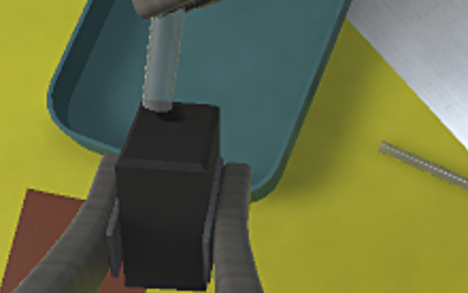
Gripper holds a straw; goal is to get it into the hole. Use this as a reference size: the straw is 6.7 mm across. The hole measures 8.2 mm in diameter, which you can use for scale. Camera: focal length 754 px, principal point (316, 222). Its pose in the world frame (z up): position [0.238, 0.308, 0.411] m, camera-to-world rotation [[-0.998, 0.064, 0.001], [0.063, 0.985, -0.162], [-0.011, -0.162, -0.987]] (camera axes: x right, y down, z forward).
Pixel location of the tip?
(157, 105)
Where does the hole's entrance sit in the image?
(174, 114)
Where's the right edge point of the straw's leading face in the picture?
(172, 106)
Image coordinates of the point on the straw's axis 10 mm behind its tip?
(162, 63)
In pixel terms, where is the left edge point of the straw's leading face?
(142, 103)
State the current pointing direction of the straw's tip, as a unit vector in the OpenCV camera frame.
[-0.22, 0.84, 0.50]
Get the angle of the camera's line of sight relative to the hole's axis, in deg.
62
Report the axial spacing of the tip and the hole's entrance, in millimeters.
6
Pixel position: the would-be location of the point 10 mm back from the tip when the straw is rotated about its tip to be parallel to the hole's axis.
(155, 64)
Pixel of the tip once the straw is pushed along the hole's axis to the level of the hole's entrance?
(158, 129)
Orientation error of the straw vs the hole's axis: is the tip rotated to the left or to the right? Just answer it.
left
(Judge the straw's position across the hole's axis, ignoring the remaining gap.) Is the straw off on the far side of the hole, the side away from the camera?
No
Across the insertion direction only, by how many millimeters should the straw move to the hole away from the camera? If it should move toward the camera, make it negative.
+8 mm
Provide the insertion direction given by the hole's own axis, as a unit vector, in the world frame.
[0.14, 0.69, -0.71]
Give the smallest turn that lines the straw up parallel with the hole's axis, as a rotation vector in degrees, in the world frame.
[-5, 6, 5]
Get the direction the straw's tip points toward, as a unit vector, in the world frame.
[0.27, 0.73, -0.63]
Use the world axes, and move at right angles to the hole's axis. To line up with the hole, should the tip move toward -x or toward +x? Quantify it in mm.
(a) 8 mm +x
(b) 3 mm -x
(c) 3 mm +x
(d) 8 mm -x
b
